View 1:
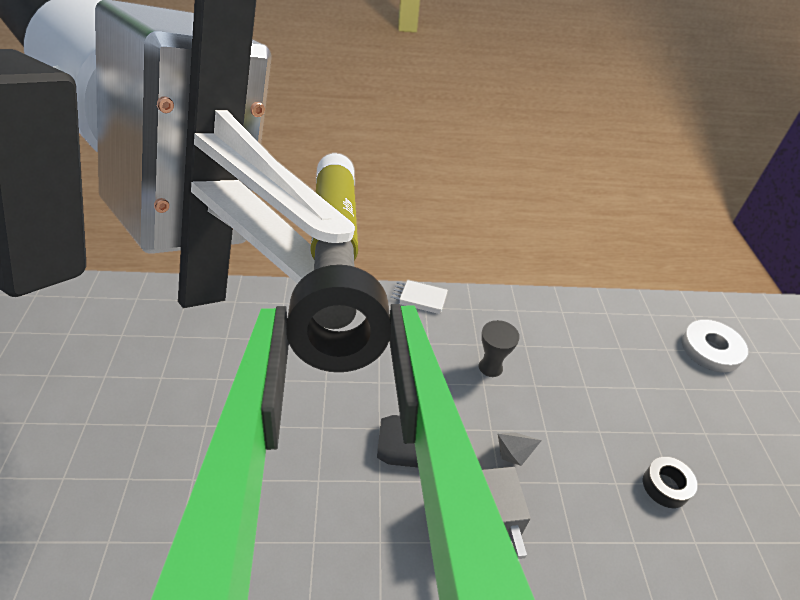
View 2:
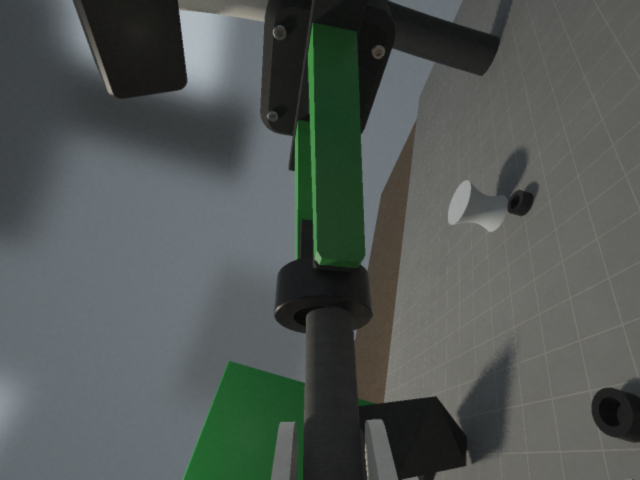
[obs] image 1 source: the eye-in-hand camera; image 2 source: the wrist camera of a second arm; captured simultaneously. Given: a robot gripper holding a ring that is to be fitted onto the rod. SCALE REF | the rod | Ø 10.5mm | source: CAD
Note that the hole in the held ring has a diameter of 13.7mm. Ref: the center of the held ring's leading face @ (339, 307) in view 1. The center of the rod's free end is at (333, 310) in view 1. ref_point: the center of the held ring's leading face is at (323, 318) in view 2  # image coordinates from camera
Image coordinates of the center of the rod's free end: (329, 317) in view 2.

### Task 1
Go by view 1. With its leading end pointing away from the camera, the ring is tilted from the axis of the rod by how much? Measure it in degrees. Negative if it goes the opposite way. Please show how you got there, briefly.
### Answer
If it were straight, the ring would be seen about 33° from end-on
It's seen about 33° from end-on
Its rear end leans 33 - 33 = 0°
Final answer: 0
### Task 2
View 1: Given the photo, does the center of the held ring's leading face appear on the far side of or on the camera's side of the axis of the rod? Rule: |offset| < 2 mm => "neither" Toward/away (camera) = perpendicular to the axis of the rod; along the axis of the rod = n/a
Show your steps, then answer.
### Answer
View 1: leading end at (339, 307), rod at (333, 310)
View 2: leading end at (323, 318), rod at (329, 317)
Let g be the gap along the axis, d the offset away from view 1's camera, and s the offset to the right in view 1
s ≈ 1.3 mm
In view 1 it looks -0.8 mm out along the axis: 0.55 g + 0.84 d - 0.01 s = -0.8
In view 2 it looks -0.2 mm out along the axis: 0.92 g - 0.08 d - 0.38 s = -0.2
Solving: g = 0.2 mm, d = -1.1 mm
Final answer: neither
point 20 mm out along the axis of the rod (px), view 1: (333, 364)
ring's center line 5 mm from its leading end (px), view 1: (339, 319)
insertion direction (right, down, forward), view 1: [-0.09, -0.53, 0.84]
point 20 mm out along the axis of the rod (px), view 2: (327, 244)
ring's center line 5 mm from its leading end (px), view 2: (323, 298)
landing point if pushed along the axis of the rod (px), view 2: (323, 319)
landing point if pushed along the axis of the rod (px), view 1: (339, 306)
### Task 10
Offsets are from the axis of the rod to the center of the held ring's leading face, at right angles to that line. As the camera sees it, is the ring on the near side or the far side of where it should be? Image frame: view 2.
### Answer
the far side
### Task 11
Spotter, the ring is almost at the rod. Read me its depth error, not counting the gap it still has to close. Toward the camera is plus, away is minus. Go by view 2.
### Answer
-1.1 mm
